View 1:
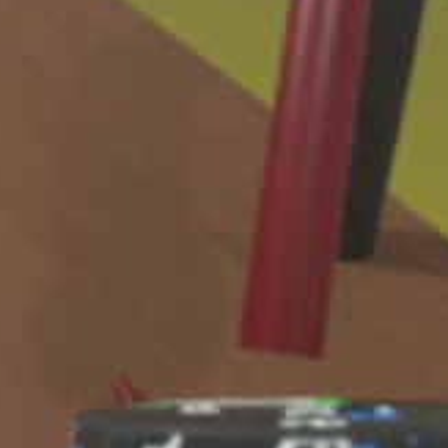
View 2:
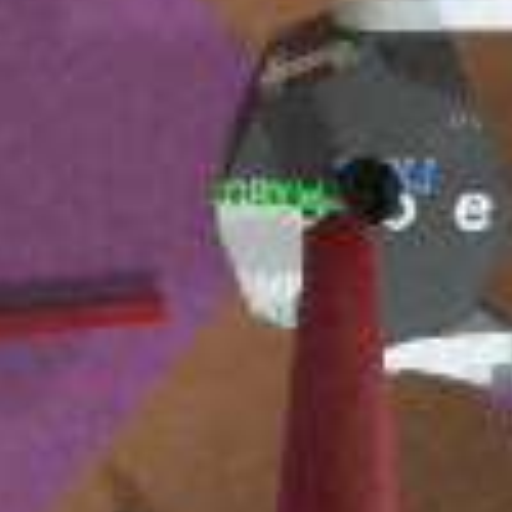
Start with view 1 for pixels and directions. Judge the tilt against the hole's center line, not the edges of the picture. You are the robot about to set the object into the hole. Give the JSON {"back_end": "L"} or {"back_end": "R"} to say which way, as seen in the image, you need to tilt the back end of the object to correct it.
{"back_end": "L"}
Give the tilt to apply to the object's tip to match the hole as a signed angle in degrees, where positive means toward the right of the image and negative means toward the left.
+8°
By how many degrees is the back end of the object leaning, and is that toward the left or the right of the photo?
8°, toward the right.
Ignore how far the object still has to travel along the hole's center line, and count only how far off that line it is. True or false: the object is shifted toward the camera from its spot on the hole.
False
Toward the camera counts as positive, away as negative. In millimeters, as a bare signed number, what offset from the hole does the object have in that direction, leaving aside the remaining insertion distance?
-4
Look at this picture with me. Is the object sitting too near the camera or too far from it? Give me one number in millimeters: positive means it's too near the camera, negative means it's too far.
-4 mm
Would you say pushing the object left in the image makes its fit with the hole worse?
Yes
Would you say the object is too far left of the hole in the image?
Yes
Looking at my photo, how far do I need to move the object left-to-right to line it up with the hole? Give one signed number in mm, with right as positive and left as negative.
+6 mm
